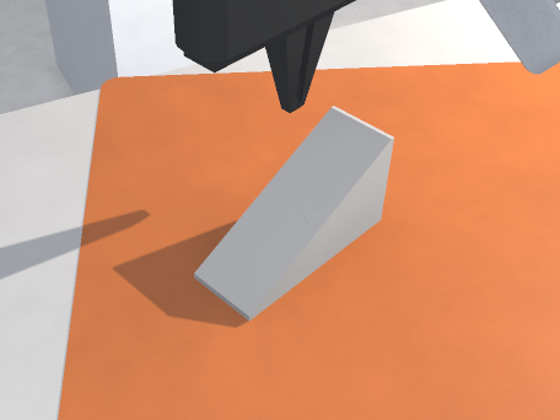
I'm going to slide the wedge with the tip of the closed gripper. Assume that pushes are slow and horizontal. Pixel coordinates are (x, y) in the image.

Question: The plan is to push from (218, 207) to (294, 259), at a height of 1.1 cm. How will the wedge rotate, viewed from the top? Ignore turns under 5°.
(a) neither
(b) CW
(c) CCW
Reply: c
